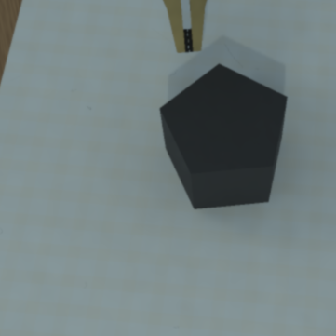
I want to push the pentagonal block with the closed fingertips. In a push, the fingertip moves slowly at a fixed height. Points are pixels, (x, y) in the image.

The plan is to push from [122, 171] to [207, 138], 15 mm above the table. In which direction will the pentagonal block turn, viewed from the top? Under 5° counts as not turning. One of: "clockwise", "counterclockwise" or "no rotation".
clockwise
